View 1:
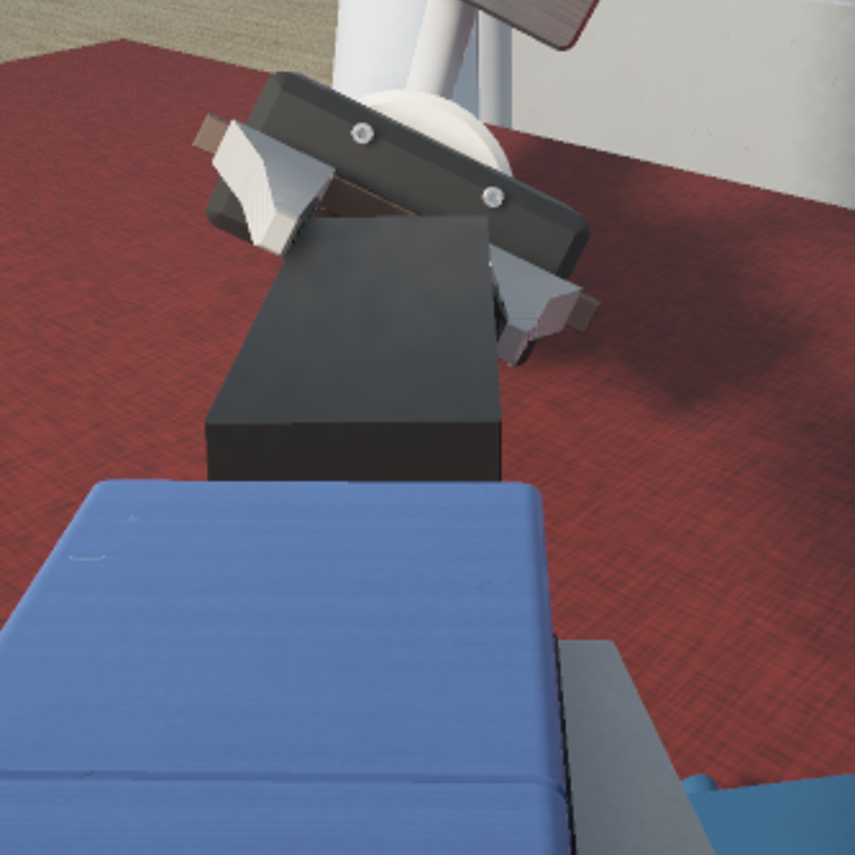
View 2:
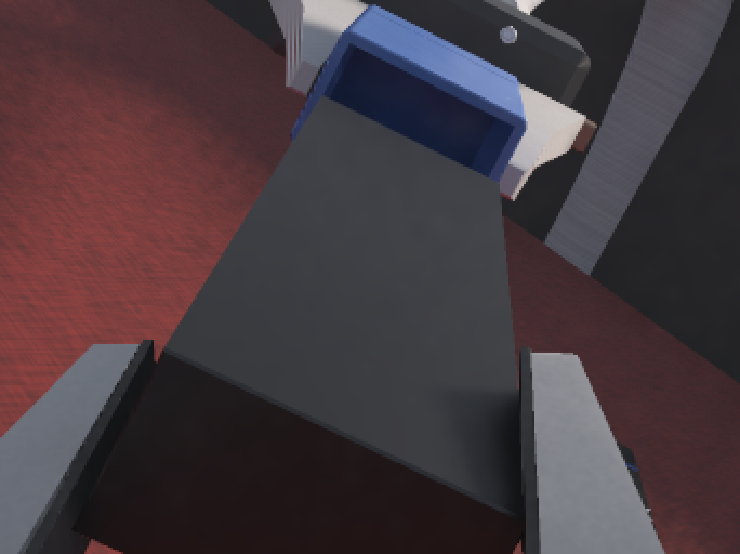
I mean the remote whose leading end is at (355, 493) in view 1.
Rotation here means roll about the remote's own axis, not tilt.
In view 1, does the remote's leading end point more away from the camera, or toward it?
Toward
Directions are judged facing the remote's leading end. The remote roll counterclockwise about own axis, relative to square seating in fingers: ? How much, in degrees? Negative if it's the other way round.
26.5
